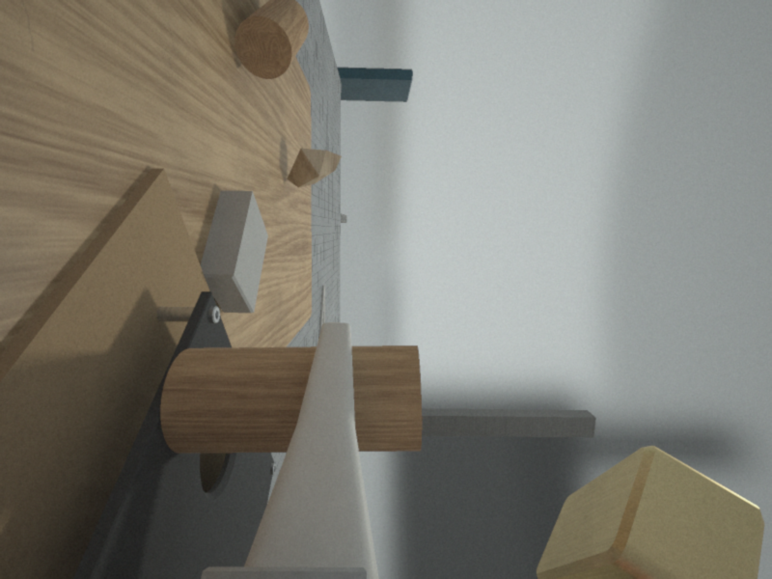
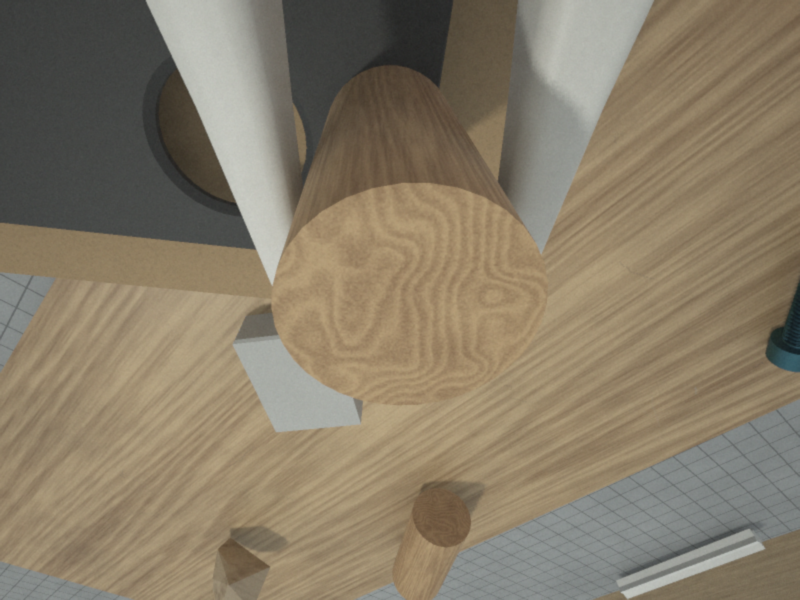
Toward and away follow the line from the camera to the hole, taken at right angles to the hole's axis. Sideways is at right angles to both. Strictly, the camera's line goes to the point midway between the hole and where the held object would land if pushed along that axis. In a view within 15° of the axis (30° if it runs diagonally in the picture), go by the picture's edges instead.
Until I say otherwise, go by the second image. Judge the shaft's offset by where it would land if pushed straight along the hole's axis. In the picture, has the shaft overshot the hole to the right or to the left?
It has overshot to the right.
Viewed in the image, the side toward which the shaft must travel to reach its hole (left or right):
Left
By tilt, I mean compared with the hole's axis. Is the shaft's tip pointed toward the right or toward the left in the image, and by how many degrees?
Toward the left, 2°
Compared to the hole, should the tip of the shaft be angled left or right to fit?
Right.
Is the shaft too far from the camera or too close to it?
Too close to the camera, by 22.8 mm.
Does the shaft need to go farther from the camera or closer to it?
Farther from the camera, by 22.8 mm.
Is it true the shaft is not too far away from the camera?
Yes
